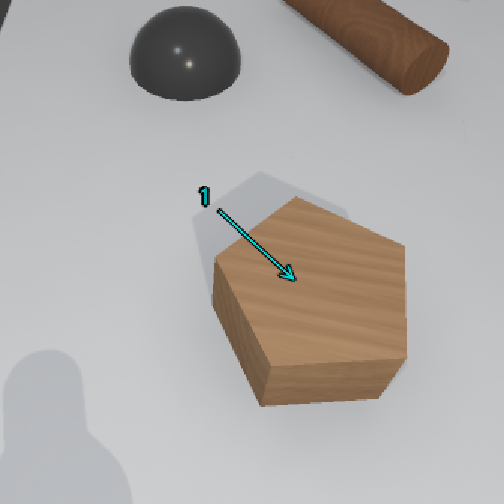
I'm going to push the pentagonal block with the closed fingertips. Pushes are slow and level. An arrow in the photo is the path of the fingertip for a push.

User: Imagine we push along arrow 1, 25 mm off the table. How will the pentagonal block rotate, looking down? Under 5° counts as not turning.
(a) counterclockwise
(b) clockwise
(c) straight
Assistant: c
